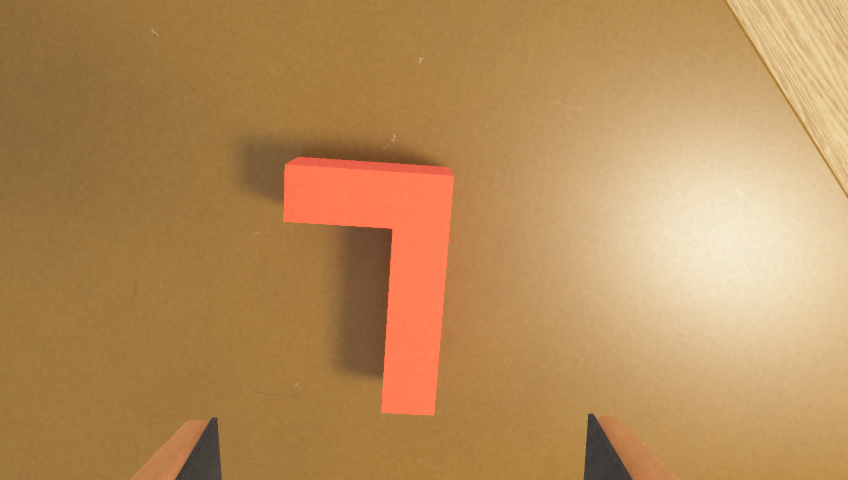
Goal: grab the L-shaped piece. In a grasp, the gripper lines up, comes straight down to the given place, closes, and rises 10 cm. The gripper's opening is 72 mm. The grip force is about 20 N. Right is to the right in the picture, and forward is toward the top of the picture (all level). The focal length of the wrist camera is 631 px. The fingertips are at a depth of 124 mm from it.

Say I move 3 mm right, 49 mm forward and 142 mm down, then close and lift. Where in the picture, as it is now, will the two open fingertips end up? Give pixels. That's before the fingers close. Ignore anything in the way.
(321, 144) and (501, 145)

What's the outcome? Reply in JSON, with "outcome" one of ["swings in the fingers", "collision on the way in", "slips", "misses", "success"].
{"outcome": "collision on the way in"}
